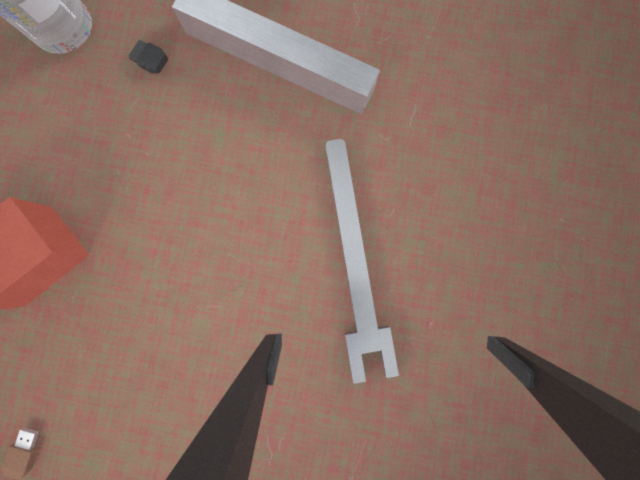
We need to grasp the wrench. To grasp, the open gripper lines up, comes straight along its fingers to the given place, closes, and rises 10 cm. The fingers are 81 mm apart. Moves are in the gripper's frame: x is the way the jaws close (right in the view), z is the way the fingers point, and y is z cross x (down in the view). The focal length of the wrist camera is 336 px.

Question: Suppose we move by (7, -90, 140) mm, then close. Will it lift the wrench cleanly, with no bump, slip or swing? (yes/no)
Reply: no
